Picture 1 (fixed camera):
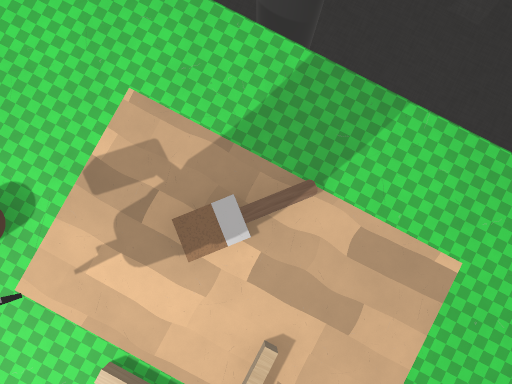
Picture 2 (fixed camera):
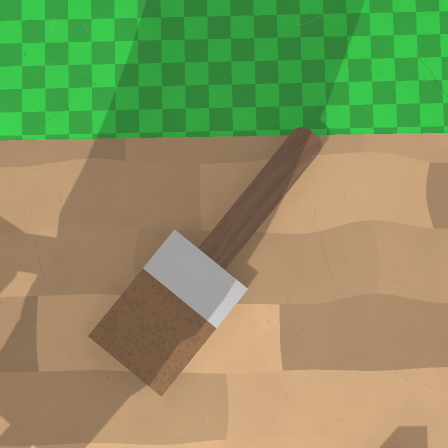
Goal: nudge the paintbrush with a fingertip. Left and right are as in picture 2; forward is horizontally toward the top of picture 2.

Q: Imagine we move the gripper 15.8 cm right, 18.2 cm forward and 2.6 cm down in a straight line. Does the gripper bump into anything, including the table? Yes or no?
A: No
